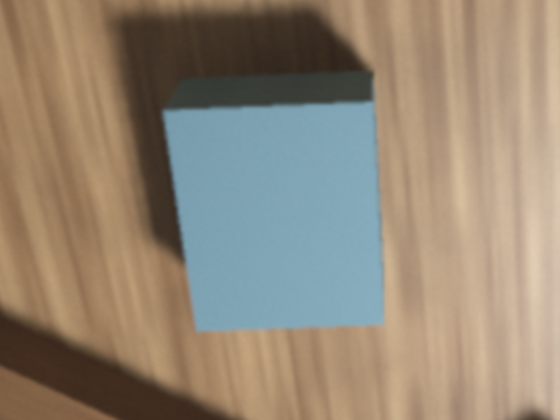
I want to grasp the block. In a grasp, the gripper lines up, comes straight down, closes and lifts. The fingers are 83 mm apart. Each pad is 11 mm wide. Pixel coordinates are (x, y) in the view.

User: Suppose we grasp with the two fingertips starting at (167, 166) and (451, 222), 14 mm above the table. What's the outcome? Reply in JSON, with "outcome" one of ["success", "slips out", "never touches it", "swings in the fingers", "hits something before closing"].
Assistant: {"outcome": "success"}
